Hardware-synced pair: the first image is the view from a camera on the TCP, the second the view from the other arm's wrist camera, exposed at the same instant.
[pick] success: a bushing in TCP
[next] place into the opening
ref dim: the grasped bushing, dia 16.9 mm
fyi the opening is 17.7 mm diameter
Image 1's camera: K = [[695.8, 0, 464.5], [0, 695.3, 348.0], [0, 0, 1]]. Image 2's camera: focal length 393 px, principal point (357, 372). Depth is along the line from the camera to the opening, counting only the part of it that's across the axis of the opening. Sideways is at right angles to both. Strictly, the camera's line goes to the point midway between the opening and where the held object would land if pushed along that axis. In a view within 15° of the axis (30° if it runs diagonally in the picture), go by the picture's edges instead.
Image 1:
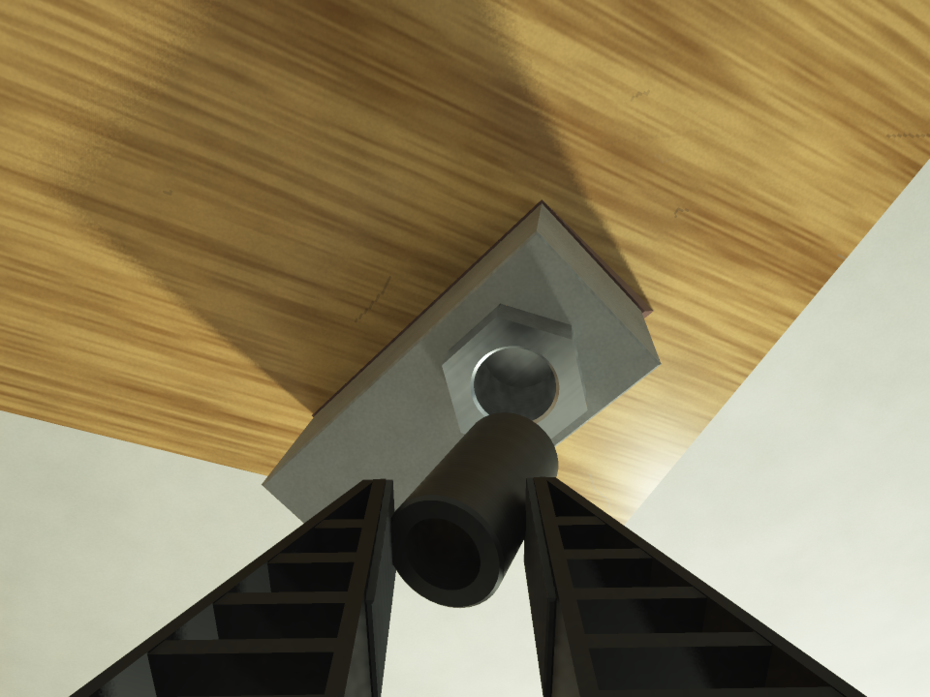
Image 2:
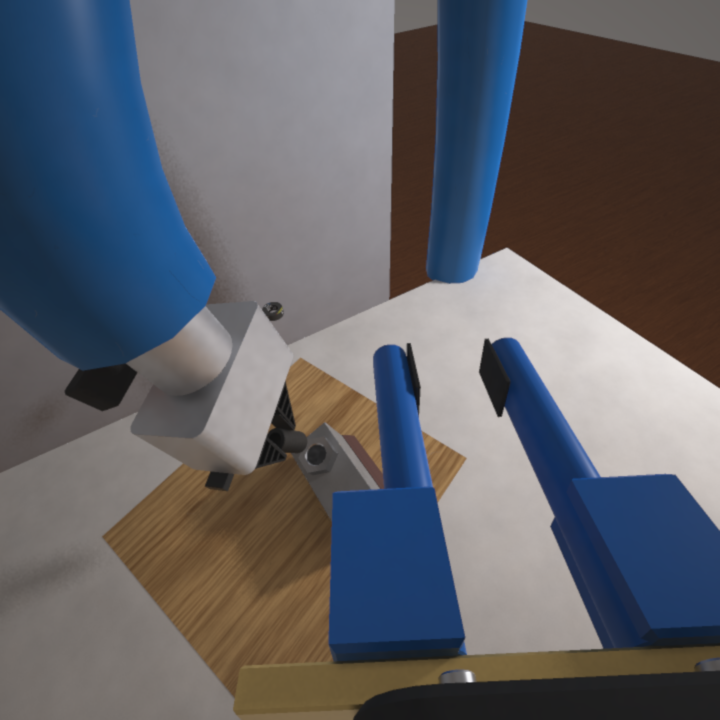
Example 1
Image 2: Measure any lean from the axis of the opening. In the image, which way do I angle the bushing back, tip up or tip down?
Tip down

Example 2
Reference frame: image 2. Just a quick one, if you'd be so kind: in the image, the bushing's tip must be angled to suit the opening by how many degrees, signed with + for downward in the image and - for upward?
+13.1°

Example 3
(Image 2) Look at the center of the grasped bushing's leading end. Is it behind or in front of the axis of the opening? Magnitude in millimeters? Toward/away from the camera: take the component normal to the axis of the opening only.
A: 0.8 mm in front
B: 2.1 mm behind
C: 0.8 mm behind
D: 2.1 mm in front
C

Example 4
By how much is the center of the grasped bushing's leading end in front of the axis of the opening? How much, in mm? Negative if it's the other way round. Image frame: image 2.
-0.8
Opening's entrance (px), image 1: (514, 387)
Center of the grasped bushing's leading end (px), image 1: (509, 458)
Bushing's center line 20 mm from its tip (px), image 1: (469, 516)
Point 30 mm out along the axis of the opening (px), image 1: (503, 454)
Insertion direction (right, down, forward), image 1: [0.13, -0.33, 0.93]
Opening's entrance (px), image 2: (315, 454)
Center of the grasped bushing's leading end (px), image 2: (297, 442)
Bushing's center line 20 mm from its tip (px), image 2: (283, 440)
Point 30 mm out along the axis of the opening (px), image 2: (299, 444)
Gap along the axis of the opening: 32.0 mm
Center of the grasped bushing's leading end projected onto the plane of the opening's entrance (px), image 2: (315, 452)
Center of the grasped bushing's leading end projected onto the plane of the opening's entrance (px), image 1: (520, 386)

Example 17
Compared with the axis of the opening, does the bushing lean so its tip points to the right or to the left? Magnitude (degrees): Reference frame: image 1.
13.5° right

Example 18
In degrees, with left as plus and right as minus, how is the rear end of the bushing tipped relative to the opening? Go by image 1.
+13.5°
